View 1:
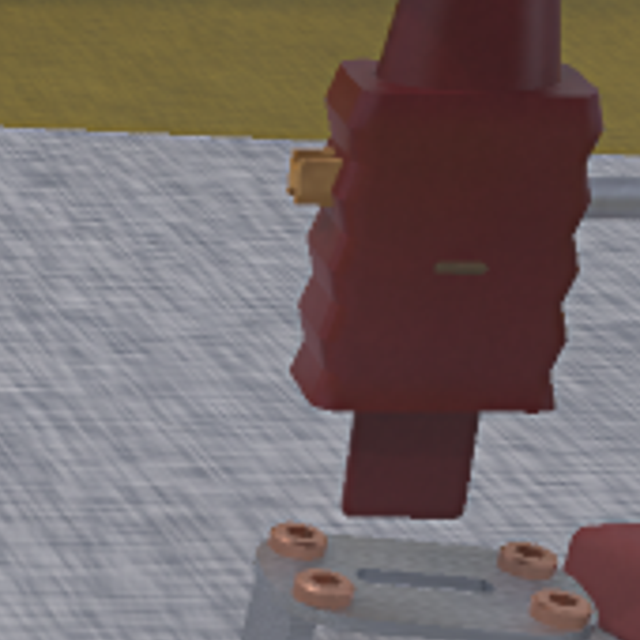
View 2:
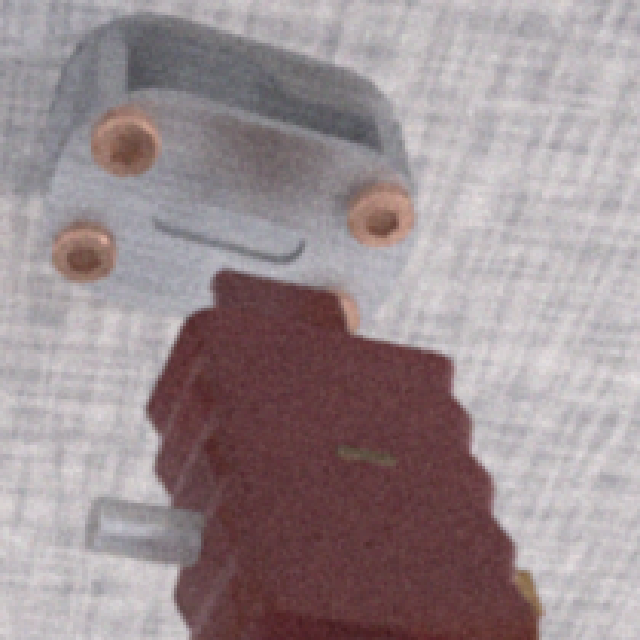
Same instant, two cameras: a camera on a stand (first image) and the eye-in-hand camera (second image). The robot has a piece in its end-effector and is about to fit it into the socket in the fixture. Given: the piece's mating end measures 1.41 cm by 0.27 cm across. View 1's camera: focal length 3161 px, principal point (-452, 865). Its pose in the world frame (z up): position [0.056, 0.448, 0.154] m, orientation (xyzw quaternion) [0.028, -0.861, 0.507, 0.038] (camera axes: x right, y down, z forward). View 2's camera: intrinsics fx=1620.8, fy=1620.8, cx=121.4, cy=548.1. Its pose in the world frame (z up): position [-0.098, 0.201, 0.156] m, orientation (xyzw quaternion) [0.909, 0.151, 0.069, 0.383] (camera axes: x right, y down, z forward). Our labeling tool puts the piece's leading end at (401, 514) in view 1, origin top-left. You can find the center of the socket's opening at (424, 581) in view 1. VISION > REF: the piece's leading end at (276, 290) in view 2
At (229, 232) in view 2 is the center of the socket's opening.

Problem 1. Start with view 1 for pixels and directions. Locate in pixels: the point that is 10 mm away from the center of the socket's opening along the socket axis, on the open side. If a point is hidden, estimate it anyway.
(445, 500)

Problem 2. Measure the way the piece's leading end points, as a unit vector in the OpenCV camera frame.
[-0.01, 0.88, 0.48]

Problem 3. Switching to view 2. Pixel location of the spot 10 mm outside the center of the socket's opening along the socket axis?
(235, 291)

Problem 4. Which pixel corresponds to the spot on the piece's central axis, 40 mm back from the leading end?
(348, 591)

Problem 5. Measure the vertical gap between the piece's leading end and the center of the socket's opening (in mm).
7.9 mm

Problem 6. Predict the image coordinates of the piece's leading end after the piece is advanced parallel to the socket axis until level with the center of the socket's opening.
(270, 243)

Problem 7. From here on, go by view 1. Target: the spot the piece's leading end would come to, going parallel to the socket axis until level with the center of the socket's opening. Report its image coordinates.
(386, 577)

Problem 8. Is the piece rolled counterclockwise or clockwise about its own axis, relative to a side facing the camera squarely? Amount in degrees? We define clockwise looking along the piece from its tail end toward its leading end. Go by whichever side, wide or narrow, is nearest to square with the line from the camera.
Counterclockwise, 17°

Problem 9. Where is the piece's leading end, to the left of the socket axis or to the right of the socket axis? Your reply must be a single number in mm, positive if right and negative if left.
-4.3

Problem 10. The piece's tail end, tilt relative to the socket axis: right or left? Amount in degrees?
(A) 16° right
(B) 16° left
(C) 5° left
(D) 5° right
C

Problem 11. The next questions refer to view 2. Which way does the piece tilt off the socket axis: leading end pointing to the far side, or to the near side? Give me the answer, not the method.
Near side

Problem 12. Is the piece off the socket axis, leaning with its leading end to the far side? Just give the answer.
No
